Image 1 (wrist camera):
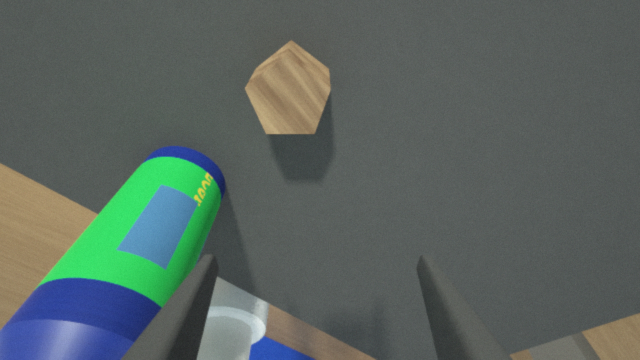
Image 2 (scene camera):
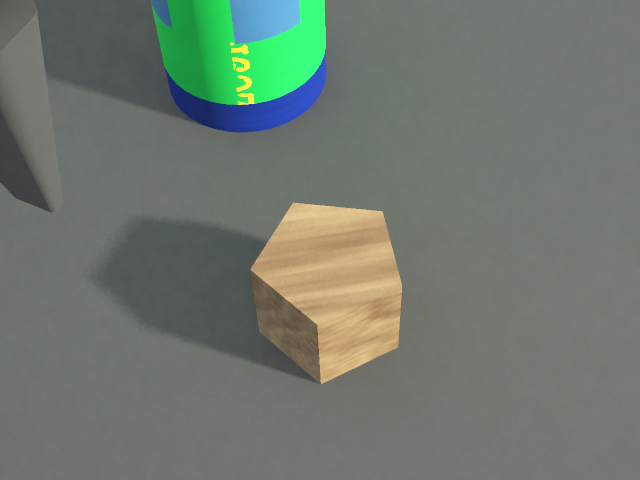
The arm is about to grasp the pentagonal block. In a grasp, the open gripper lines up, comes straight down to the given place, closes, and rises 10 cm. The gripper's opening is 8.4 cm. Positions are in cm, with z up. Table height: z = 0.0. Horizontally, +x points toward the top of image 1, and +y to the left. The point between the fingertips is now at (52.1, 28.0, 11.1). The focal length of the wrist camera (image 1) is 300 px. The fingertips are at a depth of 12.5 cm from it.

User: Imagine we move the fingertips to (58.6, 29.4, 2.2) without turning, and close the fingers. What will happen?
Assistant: A finger catches its edge, and pushes it aside.

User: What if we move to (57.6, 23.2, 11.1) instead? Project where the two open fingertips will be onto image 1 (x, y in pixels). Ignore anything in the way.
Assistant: (336, 146) and (608, 147)

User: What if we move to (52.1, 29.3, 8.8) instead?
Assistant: (204, 222) and (379, 223)

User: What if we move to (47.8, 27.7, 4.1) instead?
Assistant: (261, 218) and (383, 218)

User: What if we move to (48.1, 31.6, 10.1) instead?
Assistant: (169, 296) and (330, 296)

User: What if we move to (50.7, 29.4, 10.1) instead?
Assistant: (200, 263) and (378, 263)

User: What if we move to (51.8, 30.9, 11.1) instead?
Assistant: (150, 266) and (348, 267)

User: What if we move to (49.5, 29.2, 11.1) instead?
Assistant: (203, 297) and (381, 298)

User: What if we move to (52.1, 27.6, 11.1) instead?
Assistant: (227, 261) and (428, 261)
